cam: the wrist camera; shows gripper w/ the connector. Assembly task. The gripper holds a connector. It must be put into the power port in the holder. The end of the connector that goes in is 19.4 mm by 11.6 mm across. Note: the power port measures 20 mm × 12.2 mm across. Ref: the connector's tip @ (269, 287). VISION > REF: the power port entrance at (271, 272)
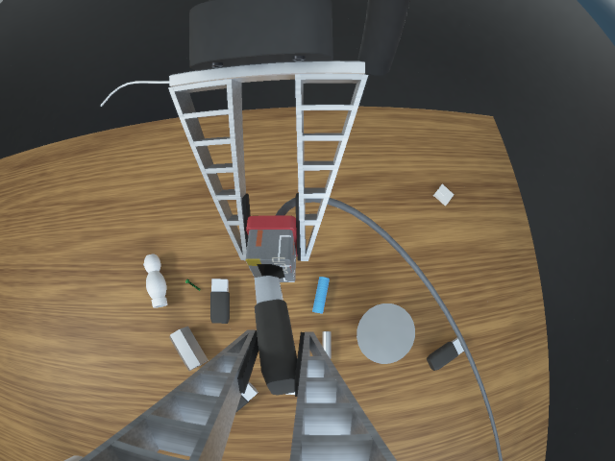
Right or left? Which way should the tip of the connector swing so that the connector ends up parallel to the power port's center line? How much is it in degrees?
Right, 9°
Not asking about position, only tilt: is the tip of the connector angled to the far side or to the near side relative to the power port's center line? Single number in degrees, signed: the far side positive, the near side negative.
19
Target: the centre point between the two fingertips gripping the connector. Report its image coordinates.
(280, 338)
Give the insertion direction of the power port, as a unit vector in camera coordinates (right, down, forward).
[0.02, -0.86, 0.51]
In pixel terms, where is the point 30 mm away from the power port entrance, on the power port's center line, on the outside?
(267, 329)
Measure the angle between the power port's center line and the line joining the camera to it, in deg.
68°
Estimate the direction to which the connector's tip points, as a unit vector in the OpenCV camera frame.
[-0.18, -0.66, 0.73]
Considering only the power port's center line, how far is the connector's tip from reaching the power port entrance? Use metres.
0.008 m
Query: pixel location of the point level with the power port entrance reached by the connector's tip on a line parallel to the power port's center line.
(270, 273)
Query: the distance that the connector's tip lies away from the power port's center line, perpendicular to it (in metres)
0.002 m
